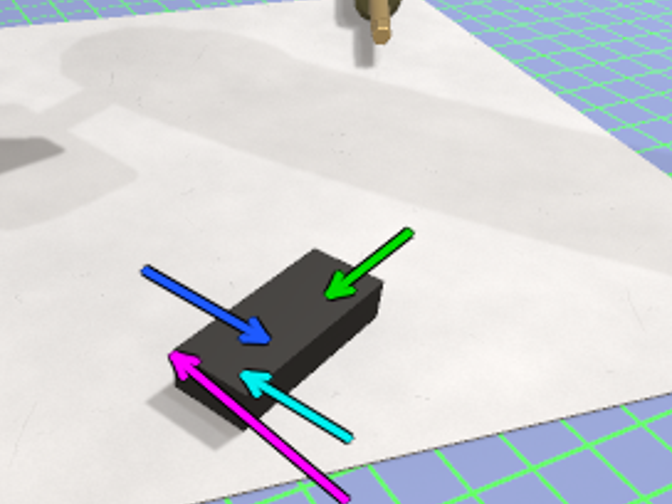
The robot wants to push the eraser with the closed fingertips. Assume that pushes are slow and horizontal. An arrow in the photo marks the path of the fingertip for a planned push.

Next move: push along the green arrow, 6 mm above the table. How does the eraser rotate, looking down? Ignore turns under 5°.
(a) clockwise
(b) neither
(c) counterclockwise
b

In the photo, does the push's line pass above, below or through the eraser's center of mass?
Through it

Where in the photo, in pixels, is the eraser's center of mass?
[282, 332]

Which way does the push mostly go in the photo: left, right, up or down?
left

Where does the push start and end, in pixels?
From [408, 232] to [330, 294]
